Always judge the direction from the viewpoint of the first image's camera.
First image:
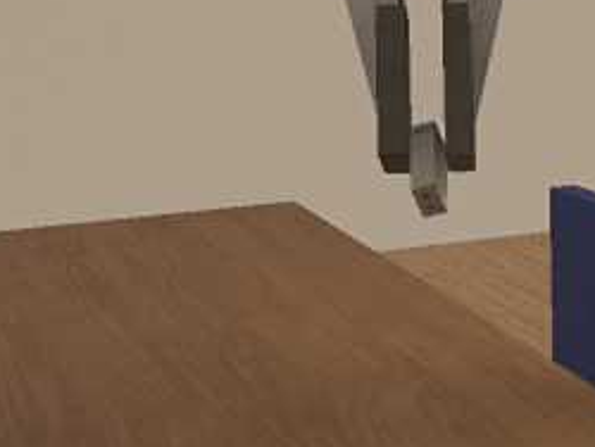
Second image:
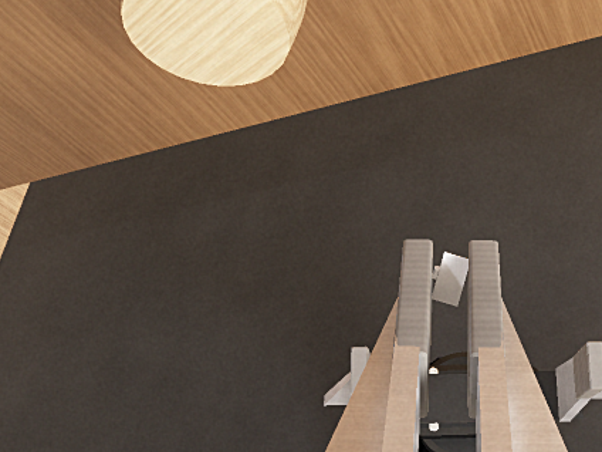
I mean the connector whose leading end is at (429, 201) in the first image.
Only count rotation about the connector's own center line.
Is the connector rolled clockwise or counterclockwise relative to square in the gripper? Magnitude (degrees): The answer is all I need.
counterclockwise, 15.3 degrees
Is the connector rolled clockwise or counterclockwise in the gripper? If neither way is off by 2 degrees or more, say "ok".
counterclockwise
